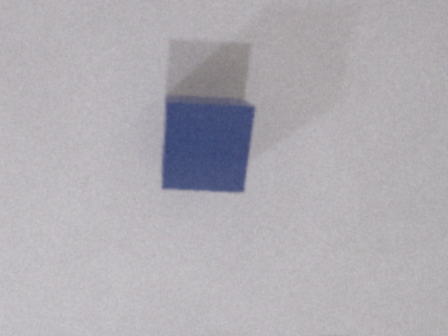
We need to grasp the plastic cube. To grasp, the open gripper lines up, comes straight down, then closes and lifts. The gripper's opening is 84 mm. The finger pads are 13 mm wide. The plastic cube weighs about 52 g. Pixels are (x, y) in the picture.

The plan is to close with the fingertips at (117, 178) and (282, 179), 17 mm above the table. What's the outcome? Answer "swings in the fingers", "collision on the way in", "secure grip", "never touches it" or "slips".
secure grip
